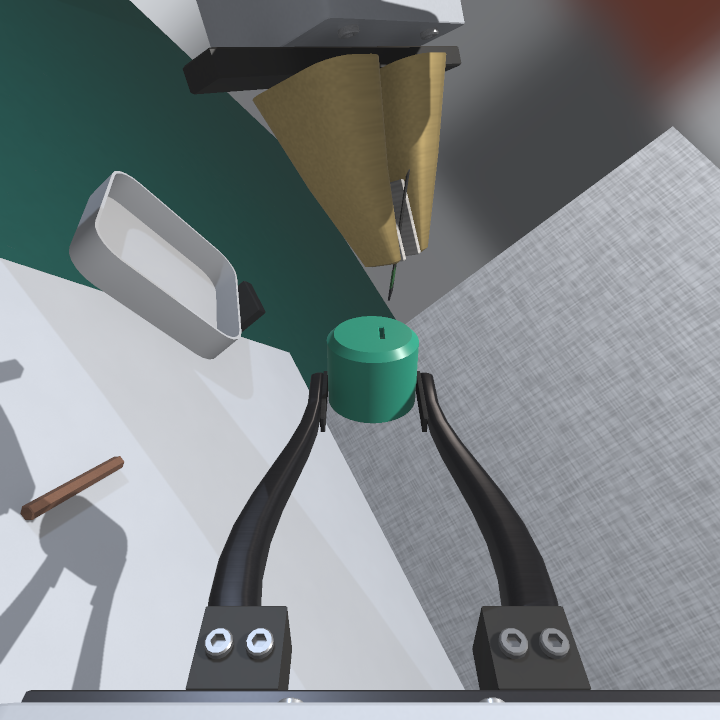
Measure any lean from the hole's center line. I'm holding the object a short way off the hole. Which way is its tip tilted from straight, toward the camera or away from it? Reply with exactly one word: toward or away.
away

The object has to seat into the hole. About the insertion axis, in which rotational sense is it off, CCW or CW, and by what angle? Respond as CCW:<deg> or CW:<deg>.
CW:11

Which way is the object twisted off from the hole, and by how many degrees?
Clockwise, 11°

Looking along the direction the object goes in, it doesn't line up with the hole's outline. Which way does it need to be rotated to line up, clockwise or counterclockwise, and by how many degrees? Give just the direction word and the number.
counterclockwise 11

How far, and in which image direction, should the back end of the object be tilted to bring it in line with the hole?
5° to the left

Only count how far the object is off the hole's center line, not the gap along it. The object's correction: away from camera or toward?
Away from the camera.

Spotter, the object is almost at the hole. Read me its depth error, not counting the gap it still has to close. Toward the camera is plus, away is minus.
+5.7 mm

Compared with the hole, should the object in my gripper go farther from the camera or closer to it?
It should go farther from the camera.

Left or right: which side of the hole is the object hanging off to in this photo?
right

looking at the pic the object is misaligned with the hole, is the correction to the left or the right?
to the left

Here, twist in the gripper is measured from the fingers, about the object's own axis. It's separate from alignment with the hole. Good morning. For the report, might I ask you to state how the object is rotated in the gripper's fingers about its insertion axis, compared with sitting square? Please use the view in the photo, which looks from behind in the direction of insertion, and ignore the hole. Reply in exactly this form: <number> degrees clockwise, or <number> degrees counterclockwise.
29 degrees counterclockwise
